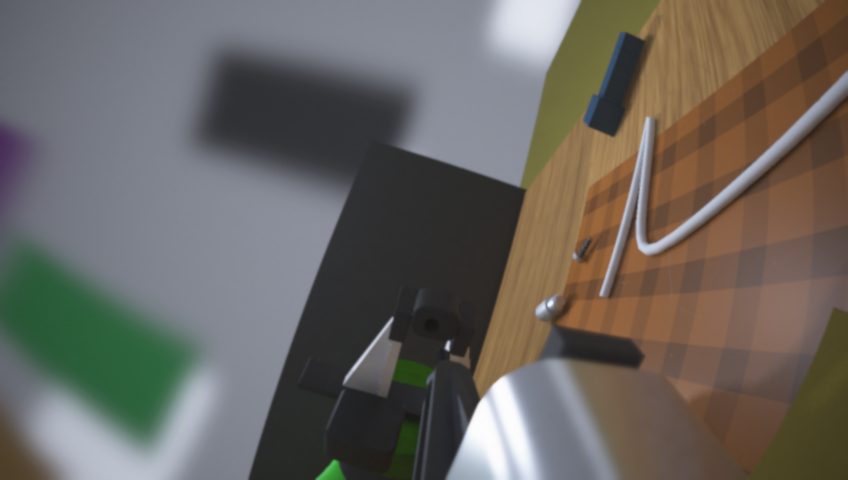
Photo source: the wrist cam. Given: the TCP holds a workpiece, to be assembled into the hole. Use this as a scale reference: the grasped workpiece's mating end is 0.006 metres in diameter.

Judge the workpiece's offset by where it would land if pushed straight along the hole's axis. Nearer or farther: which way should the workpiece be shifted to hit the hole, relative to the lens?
Nearer

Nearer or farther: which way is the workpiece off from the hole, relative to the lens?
Farther

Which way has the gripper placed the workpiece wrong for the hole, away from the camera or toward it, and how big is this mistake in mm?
Away from the camera, 2.5 mm.

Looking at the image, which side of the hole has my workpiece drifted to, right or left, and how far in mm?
Right, 5.5 mm
